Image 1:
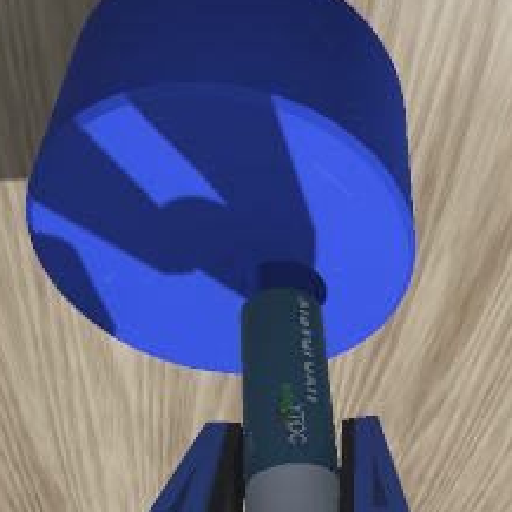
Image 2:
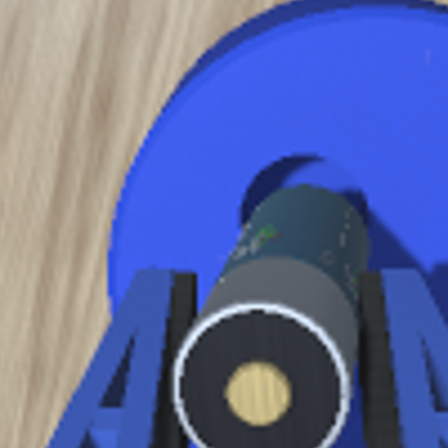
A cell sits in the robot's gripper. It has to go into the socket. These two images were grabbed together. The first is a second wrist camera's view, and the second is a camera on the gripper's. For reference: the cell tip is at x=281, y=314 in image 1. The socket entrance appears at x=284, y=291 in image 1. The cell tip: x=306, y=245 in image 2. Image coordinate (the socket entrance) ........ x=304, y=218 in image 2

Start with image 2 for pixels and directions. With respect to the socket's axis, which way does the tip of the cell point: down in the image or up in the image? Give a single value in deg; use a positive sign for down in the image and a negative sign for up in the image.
0

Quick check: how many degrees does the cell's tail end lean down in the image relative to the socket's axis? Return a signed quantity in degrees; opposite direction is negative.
0
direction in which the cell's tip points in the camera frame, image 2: [0.13, -0.09, 0.99]

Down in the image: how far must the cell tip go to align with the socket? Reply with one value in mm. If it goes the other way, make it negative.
-1.6

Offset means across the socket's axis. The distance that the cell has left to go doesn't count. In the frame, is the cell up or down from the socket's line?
It's down from the line in the frame.
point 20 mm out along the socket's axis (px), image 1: x=279, y=378
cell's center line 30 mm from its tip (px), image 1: x=291, y=459
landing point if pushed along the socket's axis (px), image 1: x=283, y=285
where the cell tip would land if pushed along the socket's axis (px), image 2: x=305, y=231

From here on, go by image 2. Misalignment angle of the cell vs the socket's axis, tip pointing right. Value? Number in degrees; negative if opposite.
5

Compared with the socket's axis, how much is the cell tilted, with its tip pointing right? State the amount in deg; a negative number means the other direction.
5
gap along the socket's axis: 7.2 mm

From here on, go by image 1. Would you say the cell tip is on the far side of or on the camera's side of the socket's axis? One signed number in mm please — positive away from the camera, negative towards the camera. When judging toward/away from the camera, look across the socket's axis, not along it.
-1.5

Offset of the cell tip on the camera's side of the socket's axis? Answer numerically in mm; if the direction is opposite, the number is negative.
1.5
